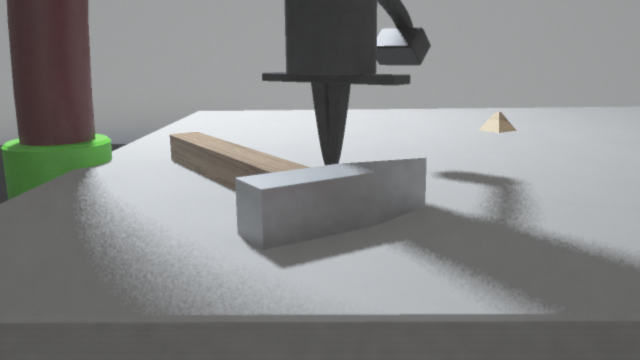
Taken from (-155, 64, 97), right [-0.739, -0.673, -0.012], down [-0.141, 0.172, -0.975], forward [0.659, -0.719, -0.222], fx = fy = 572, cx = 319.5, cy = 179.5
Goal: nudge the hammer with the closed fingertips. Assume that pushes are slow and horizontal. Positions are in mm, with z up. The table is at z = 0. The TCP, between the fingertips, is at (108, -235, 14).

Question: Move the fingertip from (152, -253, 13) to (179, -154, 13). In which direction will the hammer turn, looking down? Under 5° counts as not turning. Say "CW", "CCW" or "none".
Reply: CCW

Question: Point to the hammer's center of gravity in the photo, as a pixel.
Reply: (314, 194)
